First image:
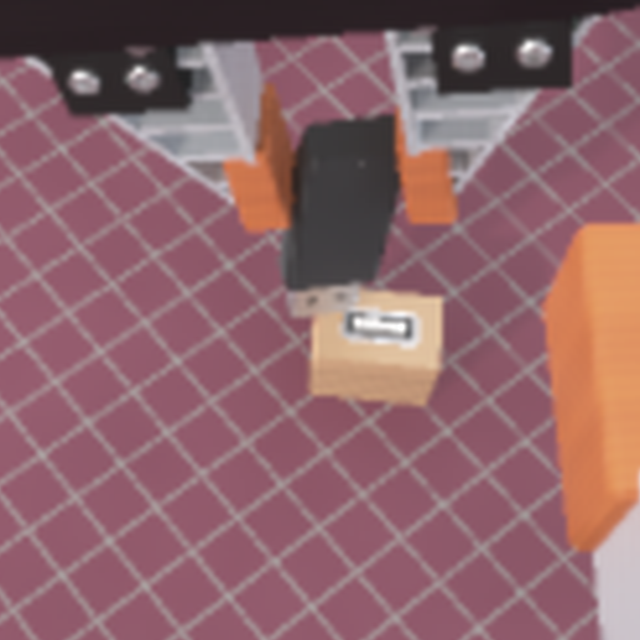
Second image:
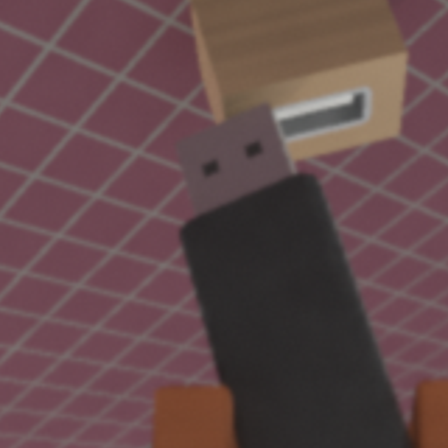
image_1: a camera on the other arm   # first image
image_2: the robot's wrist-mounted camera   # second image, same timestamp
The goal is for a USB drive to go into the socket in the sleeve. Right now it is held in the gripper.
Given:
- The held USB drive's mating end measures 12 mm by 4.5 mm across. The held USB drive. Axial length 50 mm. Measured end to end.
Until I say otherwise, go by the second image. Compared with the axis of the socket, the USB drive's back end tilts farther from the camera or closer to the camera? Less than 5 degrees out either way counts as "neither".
neither
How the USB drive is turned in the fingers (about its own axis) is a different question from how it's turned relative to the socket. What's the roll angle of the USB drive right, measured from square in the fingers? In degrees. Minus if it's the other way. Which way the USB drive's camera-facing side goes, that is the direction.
-15
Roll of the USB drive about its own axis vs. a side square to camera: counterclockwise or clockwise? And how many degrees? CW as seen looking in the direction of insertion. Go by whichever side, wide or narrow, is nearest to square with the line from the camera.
9 degrees counterclockwise
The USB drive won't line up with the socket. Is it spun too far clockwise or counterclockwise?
It's spun 15° too far counterclockwise.
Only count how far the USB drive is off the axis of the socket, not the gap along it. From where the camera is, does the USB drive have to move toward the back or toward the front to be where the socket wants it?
back
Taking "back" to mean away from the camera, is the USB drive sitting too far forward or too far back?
too far forward
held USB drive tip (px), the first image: [320, 304]
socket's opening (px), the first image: [380, 326]
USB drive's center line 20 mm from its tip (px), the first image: [333, 244]
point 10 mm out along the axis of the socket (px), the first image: [388, 300]
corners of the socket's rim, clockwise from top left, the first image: [347, 311], [415, 318], [414, 342], [345, 335]
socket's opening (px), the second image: [315, 117]
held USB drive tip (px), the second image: [227, 132]
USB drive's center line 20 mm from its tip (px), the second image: [270, 272]
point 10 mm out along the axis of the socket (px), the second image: [339, 184]
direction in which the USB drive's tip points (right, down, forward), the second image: [-0.27, -0.89, 0.37]
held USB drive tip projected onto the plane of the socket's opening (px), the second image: [224, 123]
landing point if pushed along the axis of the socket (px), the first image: [320, 307]
